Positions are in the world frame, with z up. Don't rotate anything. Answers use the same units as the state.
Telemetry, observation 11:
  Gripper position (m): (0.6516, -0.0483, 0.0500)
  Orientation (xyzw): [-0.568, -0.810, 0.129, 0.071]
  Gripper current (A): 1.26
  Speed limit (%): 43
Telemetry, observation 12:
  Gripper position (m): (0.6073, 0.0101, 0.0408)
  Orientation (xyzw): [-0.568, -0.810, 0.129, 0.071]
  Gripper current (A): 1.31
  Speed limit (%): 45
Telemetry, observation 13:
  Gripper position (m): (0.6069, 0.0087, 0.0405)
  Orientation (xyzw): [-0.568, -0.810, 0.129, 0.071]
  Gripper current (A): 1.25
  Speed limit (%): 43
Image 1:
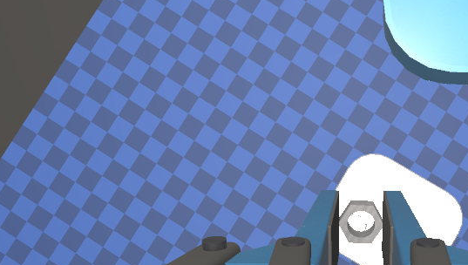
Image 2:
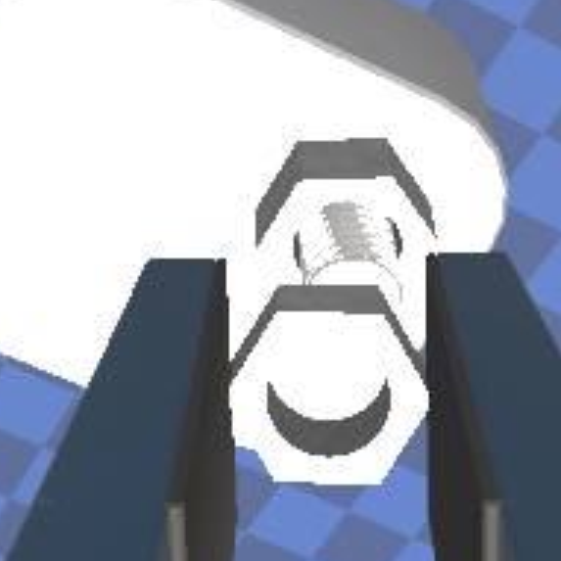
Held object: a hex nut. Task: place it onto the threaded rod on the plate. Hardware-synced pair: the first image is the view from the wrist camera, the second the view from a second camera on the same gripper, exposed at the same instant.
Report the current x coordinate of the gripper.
0.6069

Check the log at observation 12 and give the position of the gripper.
(0.6073, 0.0101, 0.0408)
